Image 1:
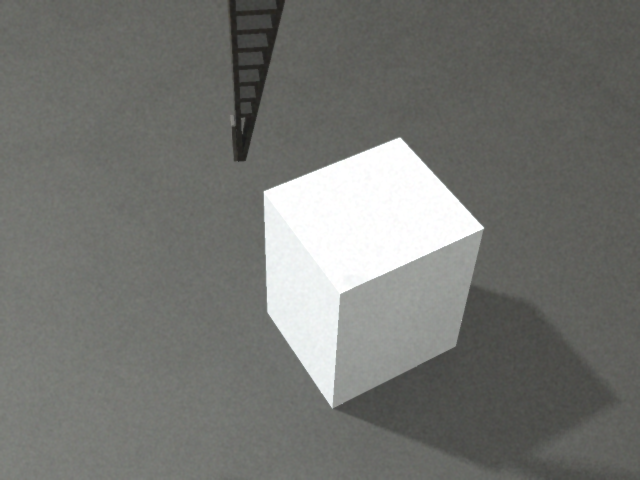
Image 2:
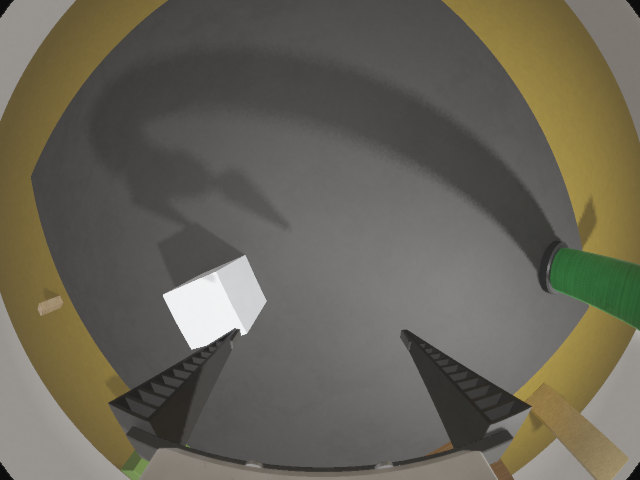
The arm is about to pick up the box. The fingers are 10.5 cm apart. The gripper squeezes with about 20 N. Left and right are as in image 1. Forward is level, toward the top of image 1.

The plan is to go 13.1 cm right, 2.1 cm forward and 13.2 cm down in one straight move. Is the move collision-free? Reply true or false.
false
